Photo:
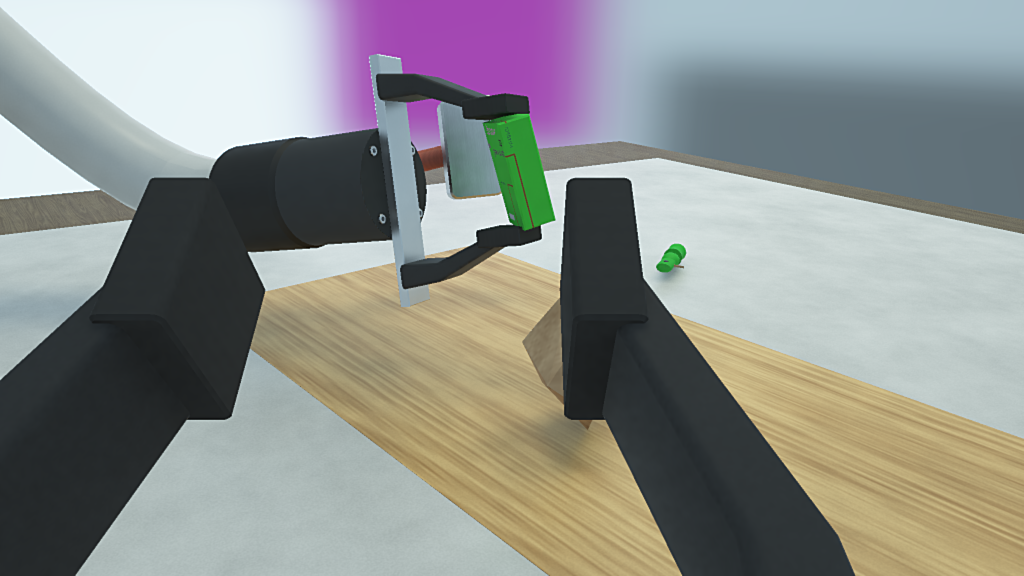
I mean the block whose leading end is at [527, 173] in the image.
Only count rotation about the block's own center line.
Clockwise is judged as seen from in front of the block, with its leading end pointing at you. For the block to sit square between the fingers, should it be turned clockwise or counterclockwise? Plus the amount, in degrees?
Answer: clockwise, 11 deg
